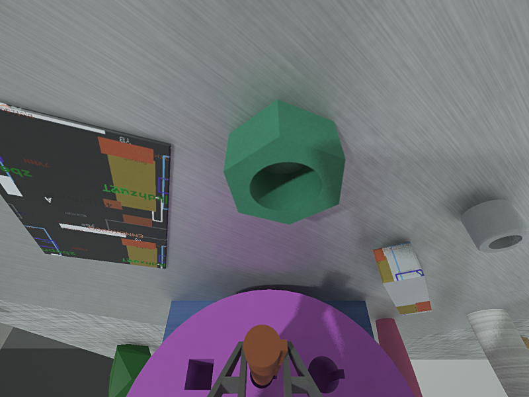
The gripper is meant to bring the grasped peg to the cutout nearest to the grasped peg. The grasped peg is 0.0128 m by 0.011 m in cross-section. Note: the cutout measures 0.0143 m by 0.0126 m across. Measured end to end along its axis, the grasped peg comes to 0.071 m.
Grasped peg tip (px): (262, 372)
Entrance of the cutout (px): (261, 374)
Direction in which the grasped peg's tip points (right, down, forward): [-0.01, 0.63, 0.78]
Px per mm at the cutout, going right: 1.9
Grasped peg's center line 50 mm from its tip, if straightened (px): (261, 357)
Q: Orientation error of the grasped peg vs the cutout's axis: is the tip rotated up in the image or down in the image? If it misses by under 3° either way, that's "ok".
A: ok
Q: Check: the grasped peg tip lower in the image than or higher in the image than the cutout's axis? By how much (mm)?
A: Higher, 0.2 mm
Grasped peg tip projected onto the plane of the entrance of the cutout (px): (262, 373)
